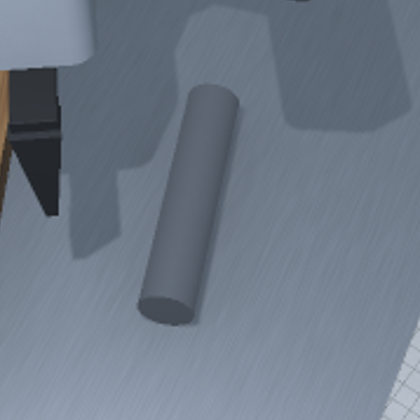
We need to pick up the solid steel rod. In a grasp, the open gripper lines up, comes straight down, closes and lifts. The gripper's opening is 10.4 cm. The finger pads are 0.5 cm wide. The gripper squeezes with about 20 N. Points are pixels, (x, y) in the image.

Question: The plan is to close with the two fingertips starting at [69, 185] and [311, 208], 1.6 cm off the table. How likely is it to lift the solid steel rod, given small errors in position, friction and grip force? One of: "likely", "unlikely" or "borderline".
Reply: borderline
